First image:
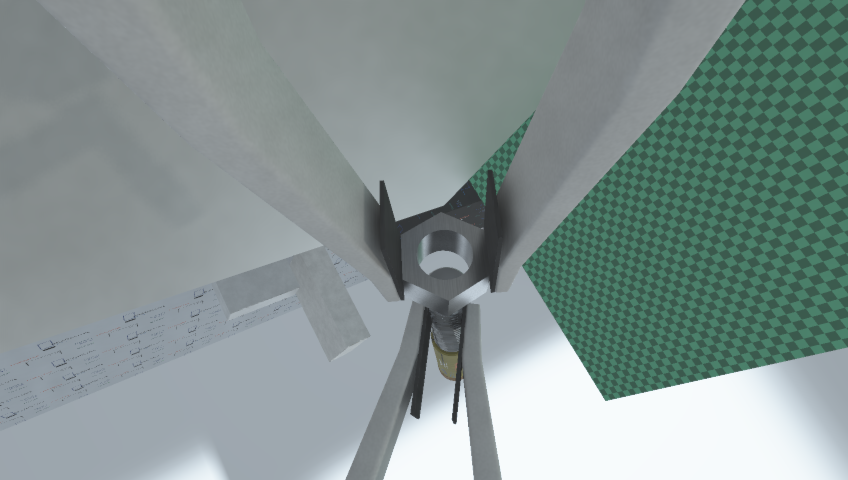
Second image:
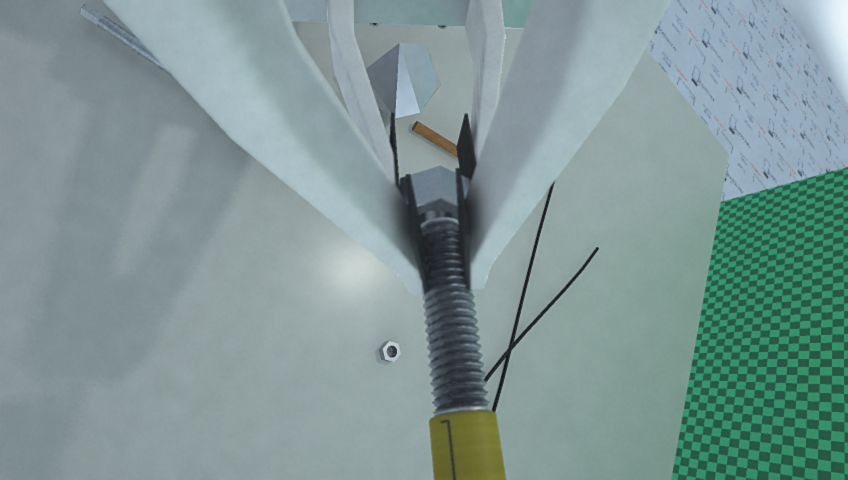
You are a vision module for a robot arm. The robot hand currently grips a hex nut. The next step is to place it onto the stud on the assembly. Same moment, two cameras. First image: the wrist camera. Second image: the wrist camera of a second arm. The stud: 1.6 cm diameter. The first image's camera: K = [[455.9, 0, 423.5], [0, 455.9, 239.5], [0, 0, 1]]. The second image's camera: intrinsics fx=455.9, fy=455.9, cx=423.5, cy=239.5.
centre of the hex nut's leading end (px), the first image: (443, 273)
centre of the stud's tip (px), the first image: (446, 288)
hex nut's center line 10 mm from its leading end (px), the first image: (444, 259)
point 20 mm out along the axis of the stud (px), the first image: (443, 263)
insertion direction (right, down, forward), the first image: [0.08, 0.45, 0.89]
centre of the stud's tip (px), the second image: (439, 228)
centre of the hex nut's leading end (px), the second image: (436, 224)
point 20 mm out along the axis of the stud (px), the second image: (434, 179)
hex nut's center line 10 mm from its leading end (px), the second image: (435, 200)
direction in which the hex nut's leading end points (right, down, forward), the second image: [0.02, 0.86, -0.52]
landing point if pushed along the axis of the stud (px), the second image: (437, 234)
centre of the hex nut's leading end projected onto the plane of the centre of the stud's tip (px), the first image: (444, 277)
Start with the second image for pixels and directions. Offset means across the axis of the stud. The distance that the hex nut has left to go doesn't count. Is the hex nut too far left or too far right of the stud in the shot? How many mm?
Left, 1.1 mm
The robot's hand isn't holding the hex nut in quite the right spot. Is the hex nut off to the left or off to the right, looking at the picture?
It's off to the left.
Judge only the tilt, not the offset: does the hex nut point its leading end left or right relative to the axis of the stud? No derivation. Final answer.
left
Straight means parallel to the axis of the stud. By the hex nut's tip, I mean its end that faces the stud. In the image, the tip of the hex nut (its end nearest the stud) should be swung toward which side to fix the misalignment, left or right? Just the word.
right
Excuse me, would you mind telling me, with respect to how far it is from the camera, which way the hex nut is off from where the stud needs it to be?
Too far from the camera
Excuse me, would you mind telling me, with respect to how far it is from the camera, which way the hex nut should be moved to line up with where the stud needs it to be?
Nearer the camera
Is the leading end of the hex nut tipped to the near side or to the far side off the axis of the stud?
near side
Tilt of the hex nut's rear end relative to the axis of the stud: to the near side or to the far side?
far side
